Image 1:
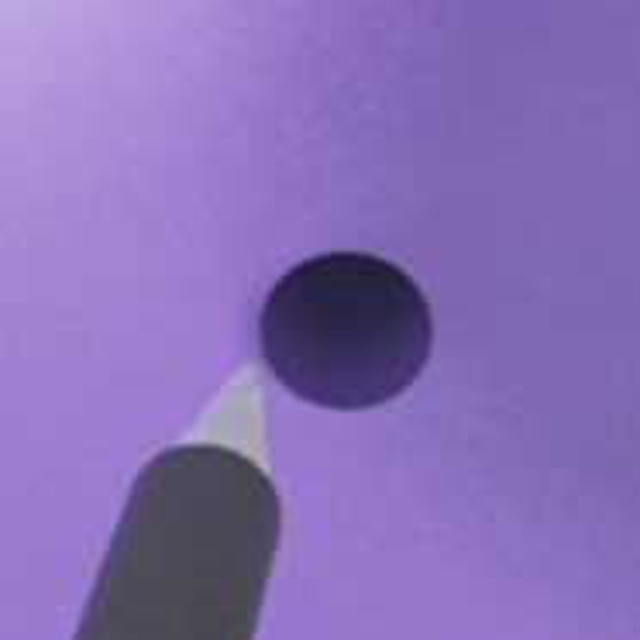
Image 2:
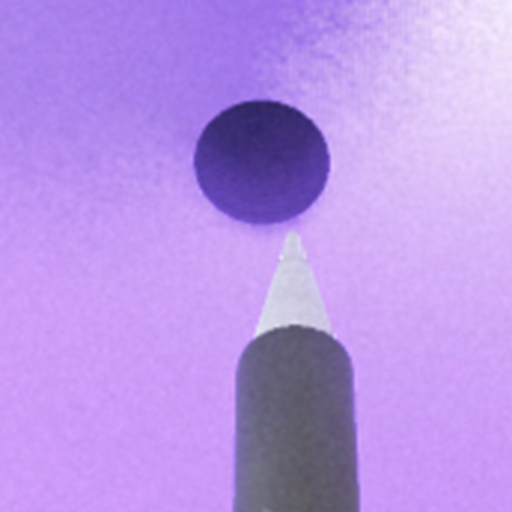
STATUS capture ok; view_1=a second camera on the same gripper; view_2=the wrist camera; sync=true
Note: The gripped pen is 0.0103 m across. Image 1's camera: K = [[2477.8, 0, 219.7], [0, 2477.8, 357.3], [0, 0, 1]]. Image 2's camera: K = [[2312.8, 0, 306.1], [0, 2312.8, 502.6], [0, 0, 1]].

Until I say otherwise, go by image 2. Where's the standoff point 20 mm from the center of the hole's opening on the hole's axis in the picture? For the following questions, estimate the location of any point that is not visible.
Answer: (258, 262)

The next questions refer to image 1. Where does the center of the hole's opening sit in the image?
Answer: (345, 332)

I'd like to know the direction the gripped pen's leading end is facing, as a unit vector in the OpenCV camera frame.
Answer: [0.14, -0.40, 0.90]

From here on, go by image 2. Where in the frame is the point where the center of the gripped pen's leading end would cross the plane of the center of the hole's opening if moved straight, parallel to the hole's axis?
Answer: (293, 226)

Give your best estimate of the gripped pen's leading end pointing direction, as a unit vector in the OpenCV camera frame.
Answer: [-0.01, -0.61, 0.79]

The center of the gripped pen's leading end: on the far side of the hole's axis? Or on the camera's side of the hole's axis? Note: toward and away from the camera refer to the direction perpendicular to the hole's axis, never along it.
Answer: Far side

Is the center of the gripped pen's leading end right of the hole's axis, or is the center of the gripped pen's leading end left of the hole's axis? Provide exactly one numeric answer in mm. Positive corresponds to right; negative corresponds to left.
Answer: 3.1

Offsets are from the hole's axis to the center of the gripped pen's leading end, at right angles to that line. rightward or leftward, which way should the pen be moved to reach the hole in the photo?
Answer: leftward

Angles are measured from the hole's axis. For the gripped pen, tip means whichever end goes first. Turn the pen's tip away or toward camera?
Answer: away

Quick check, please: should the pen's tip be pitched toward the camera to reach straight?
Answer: No

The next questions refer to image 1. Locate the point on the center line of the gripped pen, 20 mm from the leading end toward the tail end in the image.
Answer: (211, 492)

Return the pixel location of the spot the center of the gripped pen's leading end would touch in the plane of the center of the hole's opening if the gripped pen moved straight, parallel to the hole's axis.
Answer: (252, 358)

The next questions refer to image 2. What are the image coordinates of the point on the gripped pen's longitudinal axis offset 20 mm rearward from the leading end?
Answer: (294, 354)

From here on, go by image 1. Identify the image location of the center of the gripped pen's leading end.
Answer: (251, 368)

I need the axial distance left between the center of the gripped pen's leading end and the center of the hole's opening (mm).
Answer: 1.9

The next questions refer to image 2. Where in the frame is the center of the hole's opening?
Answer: (262, 163)

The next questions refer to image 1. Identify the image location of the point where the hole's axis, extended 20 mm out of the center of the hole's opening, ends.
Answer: (339, 451)

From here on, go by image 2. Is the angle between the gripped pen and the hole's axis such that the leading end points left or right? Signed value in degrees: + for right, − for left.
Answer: -1

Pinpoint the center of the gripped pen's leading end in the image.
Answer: (293, 235)

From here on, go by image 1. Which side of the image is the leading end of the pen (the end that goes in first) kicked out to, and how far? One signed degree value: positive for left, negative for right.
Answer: -4°

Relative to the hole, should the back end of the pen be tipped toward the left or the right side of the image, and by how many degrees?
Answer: Toward the right side, 4 degrees
